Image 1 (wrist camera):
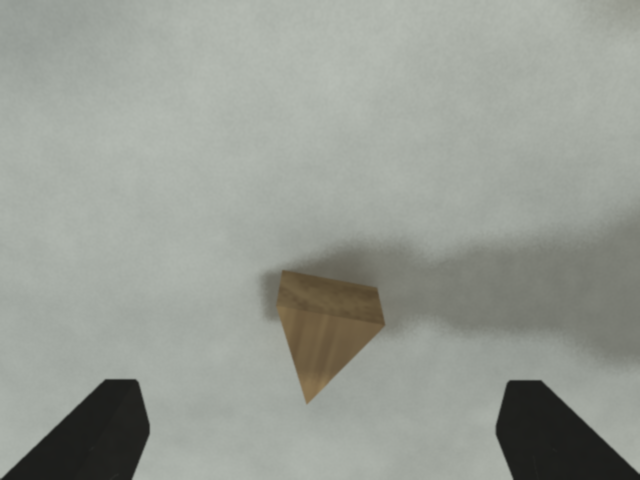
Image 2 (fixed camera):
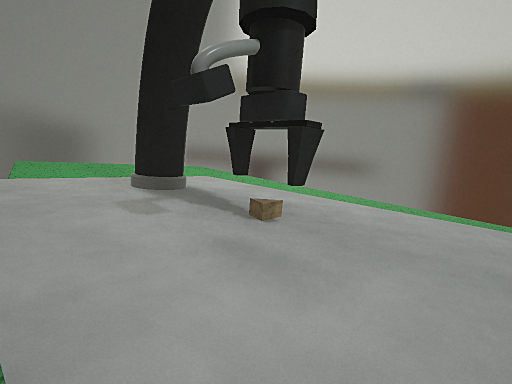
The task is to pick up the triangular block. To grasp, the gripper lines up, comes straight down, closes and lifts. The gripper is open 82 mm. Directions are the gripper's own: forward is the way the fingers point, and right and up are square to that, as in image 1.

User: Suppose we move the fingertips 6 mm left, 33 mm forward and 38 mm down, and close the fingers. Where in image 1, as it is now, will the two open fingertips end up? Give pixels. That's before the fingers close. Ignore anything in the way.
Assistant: (186, 408) and (426, 409)

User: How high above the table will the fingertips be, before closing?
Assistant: 9 mm

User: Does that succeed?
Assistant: No

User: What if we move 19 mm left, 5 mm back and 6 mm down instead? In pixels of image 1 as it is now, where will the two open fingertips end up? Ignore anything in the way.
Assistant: (59, 441) and (422, 442)

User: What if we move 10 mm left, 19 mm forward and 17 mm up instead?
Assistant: (121, 295) and (445, 295)

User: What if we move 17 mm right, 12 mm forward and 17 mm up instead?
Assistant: (223, 312) and (567, 313)
